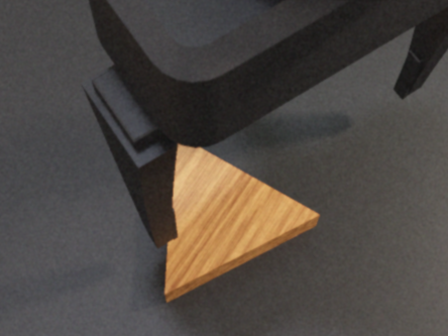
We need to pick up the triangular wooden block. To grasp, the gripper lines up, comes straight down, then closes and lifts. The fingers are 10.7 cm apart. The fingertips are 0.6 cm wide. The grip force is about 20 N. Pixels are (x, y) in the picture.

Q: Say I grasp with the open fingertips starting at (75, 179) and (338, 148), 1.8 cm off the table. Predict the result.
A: The fingers miss it, and close on air.
